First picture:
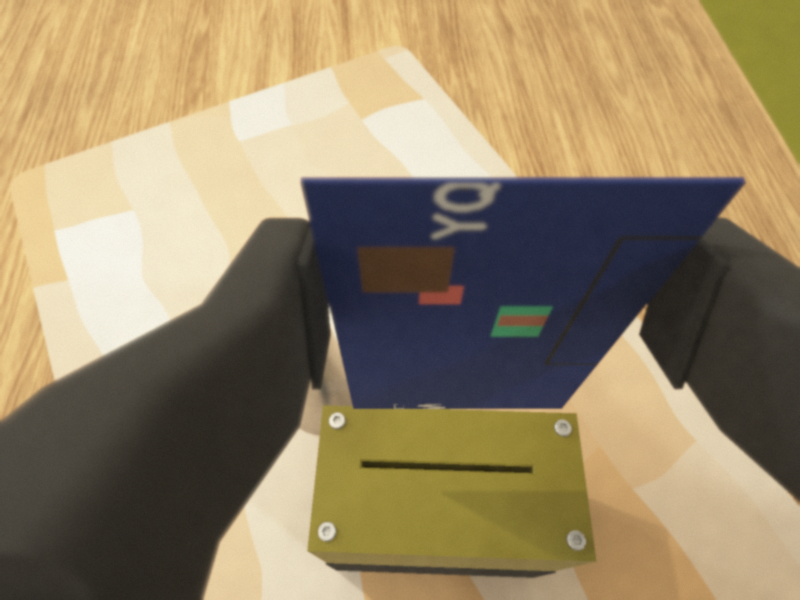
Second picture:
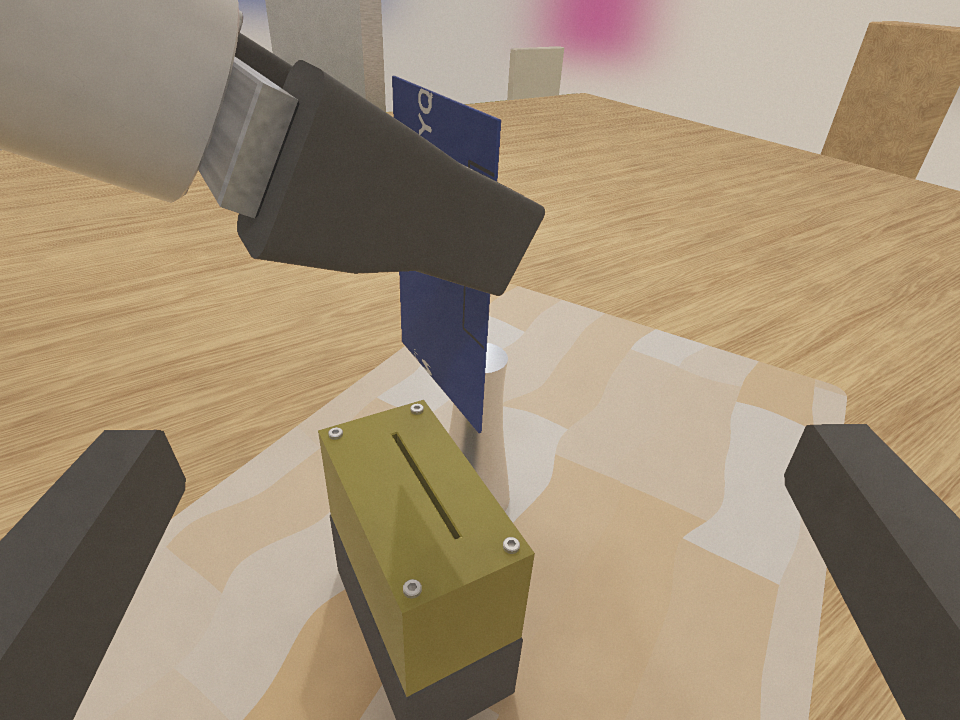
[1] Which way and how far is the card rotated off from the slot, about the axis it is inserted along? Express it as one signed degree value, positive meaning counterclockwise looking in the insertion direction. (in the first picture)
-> +1.9°

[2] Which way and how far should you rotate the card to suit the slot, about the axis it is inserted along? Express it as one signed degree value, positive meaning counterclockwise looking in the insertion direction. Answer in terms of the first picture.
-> -1.9°

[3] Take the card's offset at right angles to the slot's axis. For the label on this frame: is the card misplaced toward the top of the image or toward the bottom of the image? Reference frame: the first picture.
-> Top

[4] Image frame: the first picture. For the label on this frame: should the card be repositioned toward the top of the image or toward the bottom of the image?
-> Bottom
